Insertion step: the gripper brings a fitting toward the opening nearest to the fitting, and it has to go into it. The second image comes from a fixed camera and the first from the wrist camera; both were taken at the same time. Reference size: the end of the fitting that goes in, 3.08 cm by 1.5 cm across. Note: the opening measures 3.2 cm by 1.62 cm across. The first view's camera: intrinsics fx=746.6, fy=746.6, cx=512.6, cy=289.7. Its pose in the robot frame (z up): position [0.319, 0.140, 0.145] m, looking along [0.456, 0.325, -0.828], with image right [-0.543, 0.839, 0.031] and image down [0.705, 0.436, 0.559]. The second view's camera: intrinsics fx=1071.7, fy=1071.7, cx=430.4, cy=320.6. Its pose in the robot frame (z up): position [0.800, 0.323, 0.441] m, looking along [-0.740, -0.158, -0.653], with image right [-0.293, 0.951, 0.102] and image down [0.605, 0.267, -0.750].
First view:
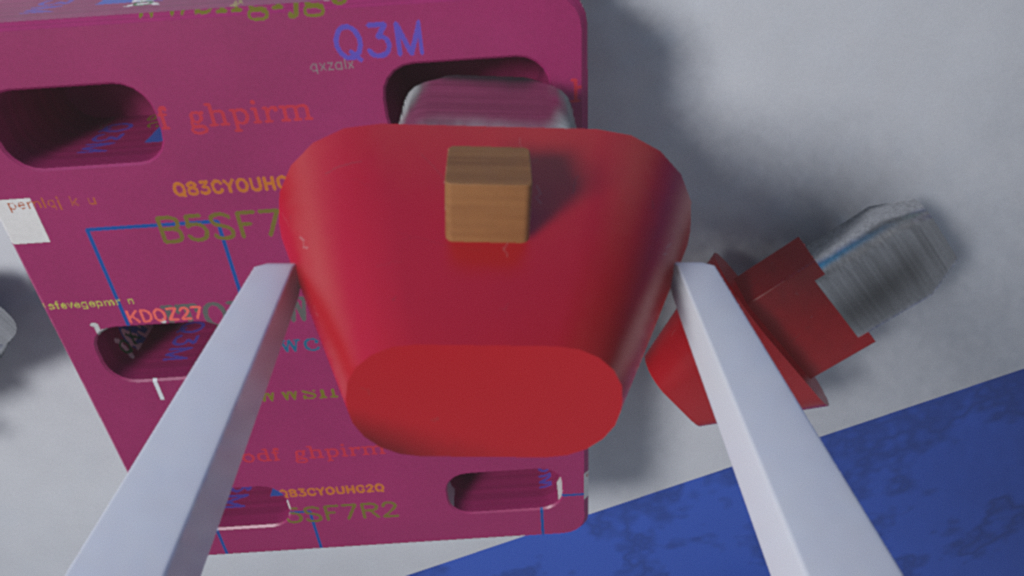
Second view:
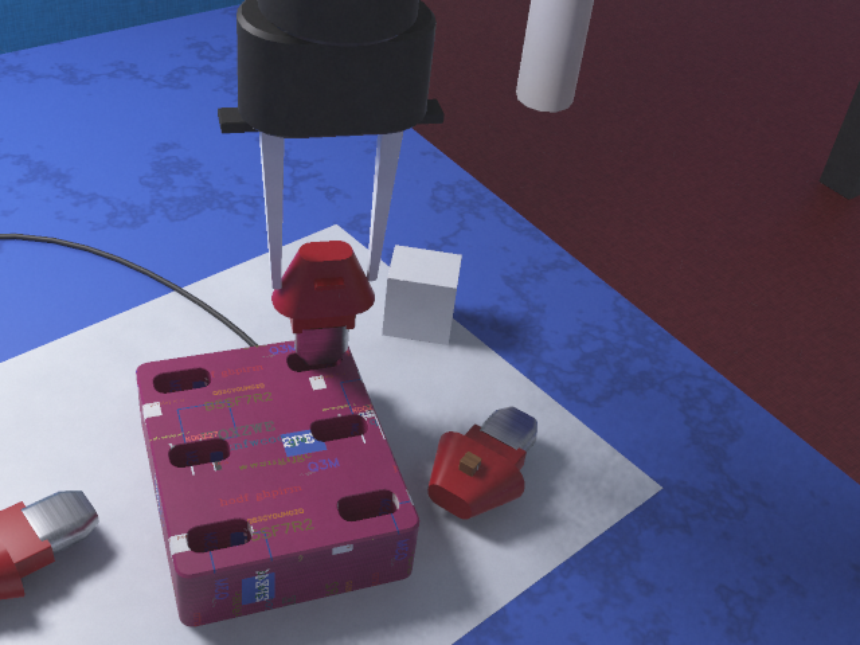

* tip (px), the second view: (320,357)
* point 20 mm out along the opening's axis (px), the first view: (466,142)

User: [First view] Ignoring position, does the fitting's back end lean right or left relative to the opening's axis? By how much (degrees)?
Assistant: left, 0.4°
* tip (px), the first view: (488,101)
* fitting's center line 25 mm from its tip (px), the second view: (322,327)

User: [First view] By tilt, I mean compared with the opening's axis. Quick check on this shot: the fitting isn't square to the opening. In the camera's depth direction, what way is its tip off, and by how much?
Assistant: Toward the camera, 2.2°

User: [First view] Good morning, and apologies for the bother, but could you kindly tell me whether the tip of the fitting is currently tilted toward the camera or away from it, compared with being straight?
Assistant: Toward
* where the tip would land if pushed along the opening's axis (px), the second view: (320,358)
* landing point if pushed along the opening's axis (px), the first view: (488,100)
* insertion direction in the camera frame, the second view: [-0.10, 0.75, 0.65]

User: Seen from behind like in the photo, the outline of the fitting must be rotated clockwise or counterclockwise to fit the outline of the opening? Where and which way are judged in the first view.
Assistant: counterclockwise

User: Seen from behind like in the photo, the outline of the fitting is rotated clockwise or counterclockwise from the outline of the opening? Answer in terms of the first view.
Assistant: clockwise
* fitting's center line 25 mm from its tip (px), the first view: (487,159)
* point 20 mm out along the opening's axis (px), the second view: (315,334)
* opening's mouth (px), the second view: (314,359)
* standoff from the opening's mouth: 0 mm
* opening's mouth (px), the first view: (468,102)

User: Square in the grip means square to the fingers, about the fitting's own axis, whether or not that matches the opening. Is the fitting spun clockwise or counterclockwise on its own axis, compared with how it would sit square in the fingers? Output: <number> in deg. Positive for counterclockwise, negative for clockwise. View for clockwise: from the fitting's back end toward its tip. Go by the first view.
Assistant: -1.1

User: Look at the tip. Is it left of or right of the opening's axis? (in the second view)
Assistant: right

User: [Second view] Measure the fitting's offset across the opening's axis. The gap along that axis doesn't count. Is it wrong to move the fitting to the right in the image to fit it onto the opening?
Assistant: Yes

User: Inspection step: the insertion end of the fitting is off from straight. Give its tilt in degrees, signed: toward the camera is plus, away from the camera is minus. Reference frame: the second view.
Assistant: -2.2°

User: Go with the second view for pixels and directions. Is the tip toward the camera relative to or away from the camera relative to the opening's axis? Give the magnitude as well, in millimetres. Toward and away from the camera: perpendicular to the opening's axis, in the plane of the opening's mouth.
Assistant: away, 1 mm

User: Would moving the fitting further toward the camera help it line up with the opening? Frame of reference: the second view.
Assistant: Yes
